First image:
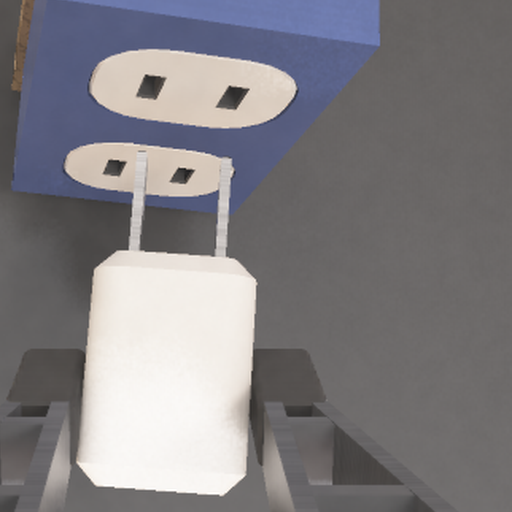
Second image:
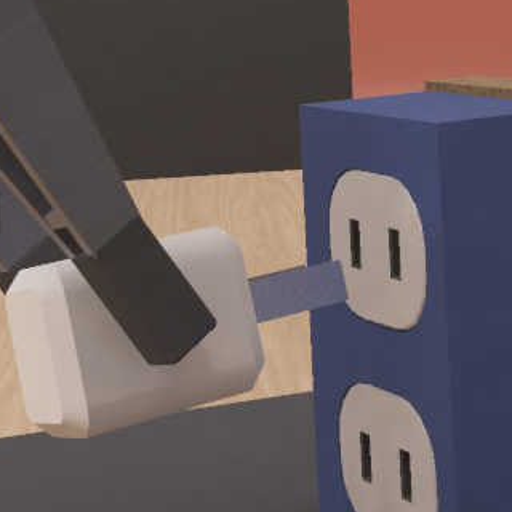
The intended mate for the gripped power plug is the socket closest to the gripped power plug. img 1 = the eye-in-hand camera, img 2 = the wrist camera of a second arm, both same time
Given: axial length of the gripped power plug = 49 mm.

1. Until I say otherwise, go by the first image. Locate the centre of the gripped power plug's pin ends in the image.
[184, 158]
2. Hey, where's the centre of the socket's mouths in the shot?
[191, 92]
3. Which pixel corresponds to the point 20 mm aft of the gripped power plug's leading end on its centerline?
[174, 287]
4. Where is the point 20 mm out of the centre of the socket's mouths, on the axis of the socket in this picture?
[186, 217]
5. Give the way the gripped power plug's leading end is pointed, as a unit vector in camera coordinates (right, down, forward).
[0.07, -0.97, 0.23]
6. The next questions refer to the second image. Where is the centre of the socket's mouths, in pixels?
[374, 248]
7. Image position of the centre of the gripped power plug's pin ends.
[326, 281]
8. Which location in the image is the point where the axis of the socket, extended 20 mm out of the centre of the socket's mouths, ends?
[264, 265]
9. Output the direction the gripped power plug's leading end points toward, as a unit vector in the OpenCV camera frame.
[0.86, -0.13, 0.49]
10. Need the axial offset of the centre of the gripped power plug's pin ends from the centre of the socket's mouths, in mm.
9.3
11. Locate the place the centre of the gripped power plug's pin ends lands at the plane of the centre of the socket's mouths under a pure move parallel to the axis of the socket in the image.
[376, 273]
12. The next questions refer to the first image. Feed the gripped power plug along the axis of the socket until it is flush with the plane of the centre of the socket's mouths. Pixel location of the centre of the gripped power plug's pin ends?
[186, 103]
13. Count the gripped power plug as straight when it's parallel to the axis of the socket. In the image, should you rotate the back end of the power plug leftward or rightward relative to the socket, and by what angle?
Rightward, 2°
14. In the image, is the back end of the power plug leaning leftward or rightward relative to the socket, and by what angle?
Leftward, 2°
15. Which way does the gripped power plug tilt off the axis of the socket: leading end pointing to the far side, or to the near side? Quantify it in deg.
5 degrees to the near side
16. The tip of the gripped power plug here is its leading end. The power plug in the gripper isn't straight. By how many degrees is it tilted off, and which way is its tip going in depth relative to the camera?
5°, tip toward the camera
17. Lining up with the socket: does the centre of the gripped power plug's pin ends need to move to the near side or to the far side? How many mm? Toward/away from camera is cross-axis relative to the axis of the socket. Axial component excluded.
3.9 mm to the near side
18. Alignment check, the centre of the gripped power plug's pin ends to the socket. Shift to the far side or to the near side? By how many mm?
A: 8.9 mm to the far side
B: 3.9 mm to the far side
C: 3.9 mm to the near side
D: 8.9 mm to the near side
C
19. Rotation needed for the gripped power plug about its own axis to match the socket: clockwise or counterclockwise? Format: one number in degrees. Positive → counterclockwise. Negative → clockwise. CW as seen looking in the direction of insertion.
-12
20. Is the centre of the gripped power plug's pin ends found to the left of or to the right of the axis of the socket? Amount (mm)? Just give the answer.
0.7 mm left
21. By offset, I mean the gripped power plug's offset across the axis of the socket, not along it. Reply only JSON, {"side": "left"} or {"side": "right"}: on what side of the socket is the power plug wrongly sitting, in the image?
{"side": "left"}
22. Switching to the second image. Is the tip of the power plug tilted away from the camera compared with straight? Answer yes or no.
no
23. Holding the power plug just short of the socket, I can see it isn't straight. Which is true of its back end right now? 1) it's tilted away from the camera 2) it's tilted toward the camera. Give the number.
1
